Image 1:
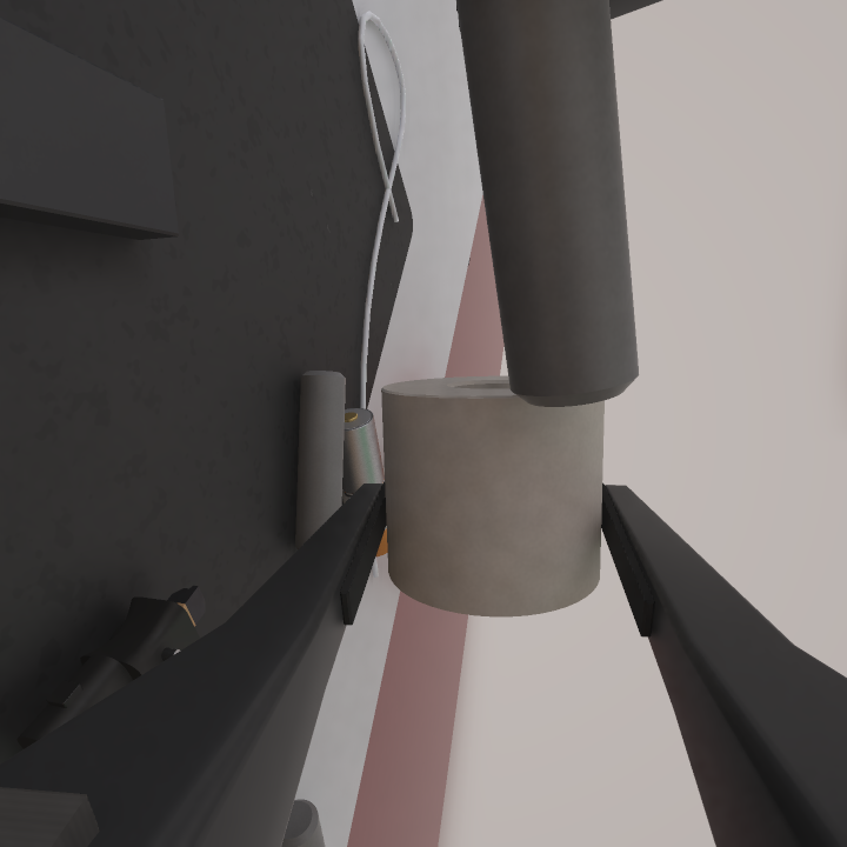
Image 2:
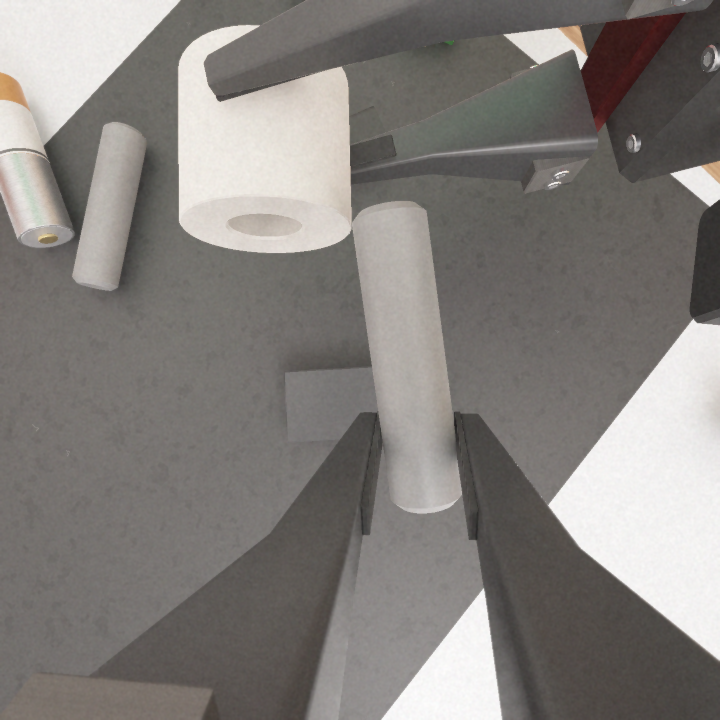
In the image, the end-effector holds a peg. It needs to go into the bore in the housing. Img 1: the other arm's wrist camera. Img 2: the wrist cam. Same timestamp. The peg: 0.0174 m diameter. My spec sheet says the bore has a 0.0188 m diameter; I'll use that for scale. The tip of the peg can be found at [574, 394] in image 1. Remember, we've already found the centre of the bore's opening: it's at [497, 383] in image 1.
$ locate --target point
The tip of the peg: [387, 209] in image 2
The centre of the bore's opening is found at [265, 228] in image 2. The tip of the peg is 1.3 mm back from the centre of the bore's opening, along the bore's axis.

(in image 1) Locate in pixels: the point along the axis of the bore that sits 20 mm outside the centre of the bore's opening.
[496, 282]
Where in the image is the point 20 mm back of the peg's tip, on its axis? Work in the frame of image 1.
[557, 247]
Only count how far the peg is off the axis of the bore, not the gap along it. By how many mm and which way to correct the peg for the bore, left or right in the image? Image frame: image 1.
12.6 mm left
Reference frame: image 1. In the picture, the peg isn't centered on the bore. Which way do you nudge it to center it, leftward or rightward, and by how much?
Leftward, 12.6 mm
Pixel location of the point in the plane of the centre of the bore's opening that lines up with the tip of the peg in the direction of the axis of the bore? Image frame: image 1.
[573, 403]
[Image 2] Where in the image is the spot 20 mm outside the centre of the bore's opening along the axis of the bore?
[266, 303]
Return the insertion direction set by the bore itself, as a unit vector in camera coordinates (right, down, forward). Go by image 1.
[0.03, 0.99, 0.16]
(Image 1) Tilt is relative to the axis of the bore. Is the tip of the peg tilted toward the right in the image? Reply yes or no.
yes
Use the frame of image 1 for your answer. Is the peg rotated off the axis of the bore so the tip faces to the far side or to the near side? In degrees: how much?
6° to the far side
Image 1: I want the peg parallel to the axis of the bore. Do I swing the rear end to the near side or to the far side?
far side
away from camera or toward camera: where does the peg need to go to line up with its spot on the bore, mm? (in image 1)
away from camera, 31.7 mm
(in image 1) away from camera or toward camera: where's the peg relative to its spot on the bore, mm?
toward camera, 31.7 mm
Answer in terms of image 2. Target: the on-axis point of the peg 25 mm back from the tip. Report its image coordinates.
[402, 317]
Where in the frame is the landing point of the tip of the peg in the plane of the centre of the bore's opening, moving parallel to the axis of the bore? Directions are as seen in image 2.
[387, 204]
